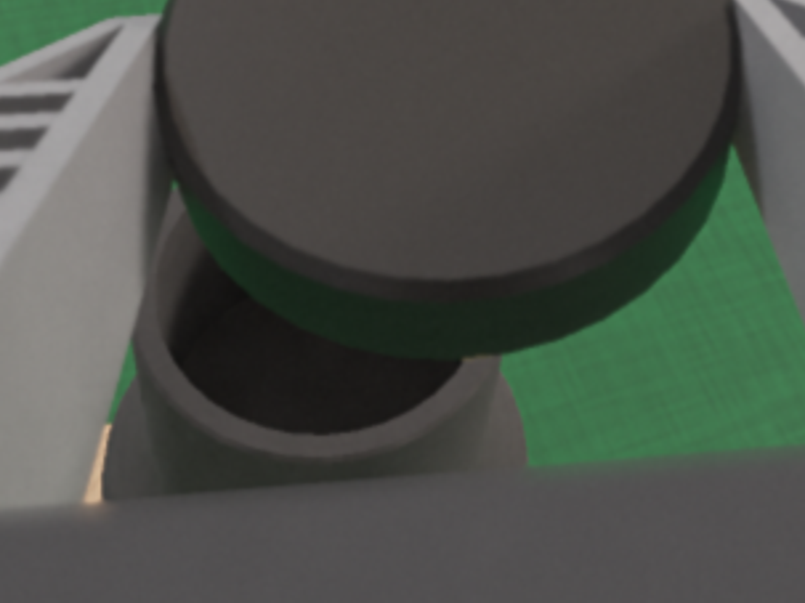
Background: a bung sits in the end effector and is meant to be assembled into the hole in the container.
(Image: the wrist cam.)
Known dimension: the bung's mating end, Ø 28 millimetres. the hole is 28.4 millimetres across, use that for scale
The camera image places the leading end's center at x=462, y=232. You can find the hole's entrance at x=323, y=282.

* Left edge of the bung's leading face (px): x=320, y=230
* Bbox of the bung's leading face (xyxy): [319, 117, 603, 359]
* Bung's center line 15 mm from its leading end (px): x=456, y=122
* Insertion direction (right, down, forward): [-0.15, 0.60, 0.78]
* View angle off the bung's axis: 31 degrees
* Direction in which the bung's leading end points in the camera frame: [-0.05, 0.60, 0.80]
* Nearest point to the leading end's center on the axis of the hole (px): x=326, y=181
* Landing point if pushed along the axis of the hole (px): x=448, y=329
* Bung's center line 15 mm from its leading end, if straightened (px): x=478, y=122

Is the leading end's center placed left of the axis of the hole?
No

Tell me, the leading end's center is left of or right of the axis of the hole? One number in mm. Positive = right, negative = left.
10.9

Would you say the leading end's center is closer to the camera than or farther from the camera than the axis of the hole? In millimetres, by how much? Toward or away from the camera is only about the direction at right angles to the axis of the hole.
3.8 mm closer

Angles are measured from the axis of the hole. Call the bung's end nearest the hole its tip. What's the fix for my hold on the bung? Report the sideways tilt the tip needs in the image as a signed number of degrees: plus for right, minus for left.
-6°

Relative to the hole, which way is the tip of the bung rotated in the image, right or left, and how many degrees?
Right, 6 degrees

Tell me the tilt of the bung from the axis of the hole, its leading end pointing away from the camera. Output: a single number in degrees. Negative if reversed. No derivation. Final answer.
0

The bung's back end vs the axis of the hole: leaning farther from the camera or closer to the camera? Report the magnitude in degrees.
0 degrees
